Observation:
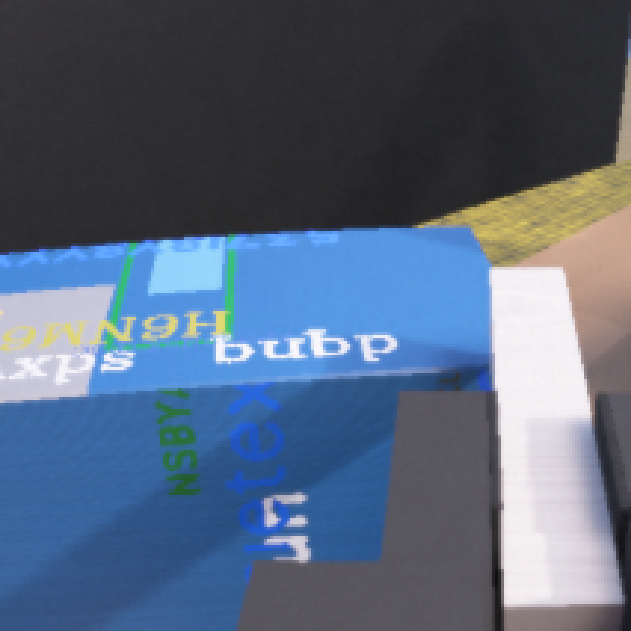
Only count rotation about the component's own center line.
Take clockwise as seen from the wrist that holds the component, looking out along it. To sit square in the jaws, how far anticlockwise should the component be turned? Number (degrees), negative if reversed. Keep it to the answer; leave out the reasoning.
0
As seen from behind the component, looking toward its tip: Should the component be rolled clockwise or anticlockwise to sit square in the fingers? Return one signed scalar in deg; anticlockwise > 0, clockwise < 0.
0
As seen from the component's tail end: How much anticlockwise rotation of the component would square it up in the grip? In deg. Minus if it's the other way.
0
